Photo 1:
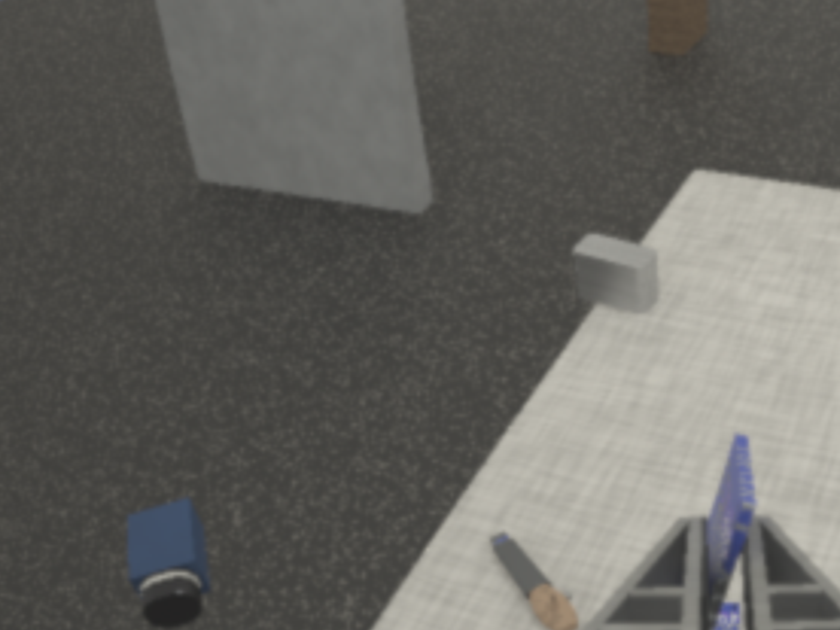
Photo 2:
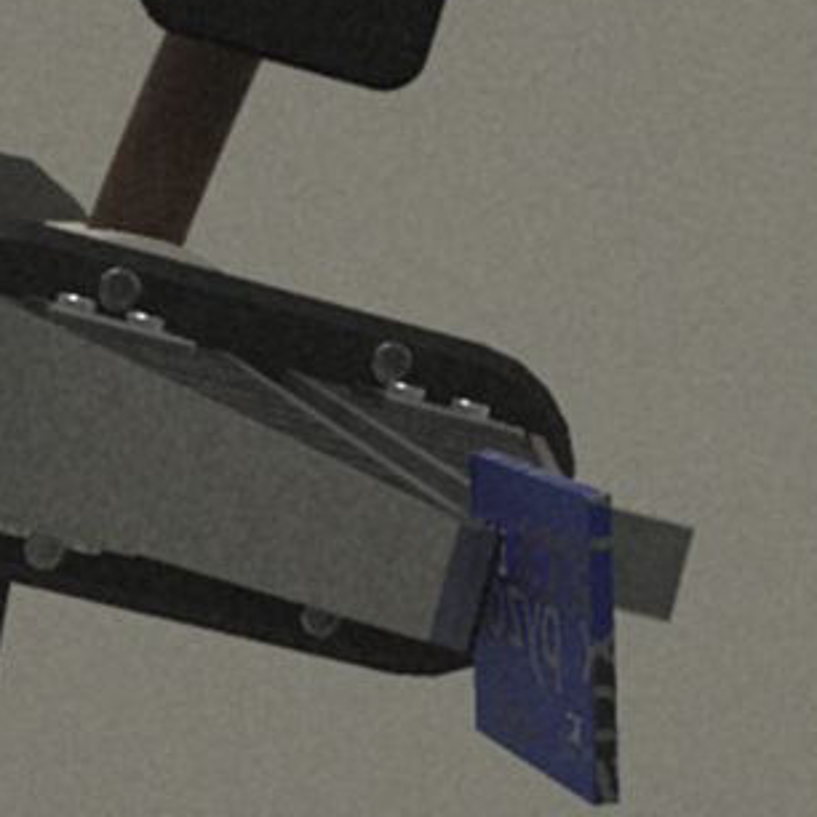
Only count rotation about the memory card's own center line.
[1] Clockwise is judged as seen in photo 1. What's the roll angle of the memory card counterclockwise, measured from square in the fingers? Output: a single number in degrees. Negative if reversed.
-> -18
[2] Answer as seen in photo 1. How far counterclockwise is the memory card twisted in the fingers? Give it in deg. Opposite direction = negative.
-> -18
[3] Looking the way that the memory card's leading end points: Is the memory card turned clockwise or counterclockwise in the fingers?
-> clockwise
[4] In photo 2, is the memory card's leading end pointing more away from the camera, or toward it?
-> toward
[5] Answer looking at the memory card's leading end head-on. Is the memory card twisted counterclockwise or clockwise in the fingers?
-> counterclockwise
